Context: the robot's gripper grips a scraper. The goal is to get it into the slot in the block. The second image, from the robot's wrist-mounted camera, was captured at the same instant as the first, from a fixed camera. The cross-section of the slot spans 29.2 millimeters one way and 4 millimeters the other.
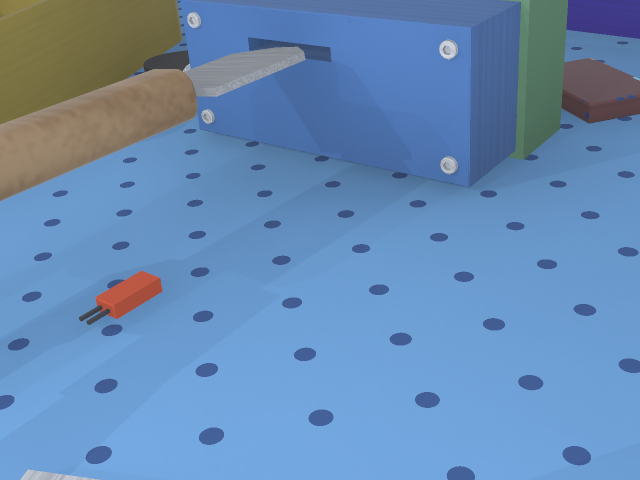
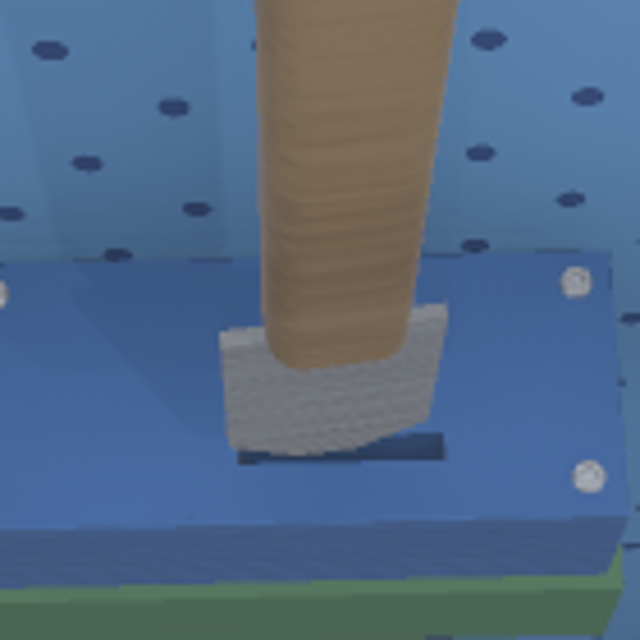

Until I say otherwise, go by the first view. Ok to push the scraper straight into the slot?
Not yet. Swing the scraper's rear end 3 degrees toward the camera, pivoting on its tip. Turn it 8 degrees clockwise, as seen from its rear end. Shift the scraper 2.3 mm away from the camera. Then slide it straight in.
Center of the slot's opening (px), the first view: (288,49)
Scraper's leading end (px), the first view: (286,48)
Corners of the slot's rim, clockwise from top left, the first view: (247,37), (330,47), (331,62), (249,50)
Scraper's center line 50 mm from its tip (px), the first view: (145,104)
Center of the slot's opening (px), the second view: (341,448)
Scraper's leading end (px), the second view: (326,448)
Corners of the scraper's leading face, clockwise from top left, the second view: (296,449), (355,441), (356,447), (297,455)
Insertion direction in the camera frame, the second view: [-0.01, 0.34, 0.94]
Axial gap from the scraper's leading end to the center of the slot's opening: 3.1 mm
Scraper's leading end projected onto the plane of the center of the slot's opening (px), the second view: (327,456)
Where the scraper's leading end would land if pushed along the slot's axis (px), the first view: (293,46)
